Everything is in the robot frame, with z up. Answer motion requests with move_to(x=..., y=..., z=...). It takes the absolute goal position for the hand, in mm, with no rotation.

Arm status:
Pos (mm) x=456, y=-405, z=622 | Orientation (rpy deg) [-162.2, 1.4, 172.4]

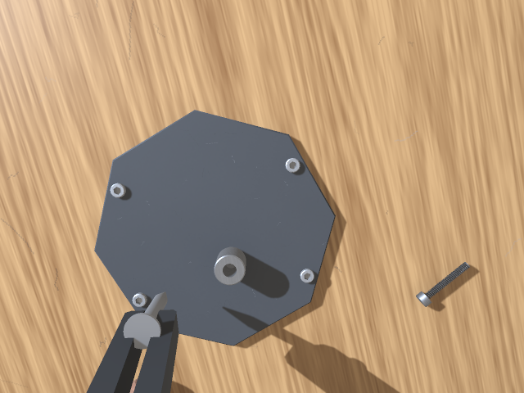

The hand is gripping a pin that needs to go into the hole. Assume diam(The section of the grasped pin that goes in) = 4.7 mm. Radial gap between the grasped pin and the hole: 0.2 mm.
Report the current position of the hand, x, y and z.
x=456, y=-405, z=622
